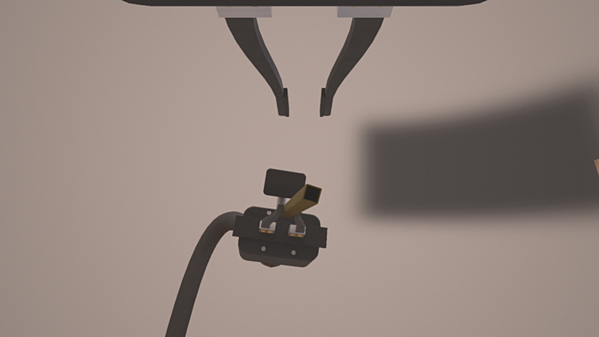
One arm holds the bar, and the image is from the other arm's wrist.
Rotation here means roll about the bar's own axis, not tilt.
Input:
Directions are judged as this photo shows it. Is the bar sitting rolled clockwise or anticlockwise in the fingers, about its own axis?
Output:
clockwise
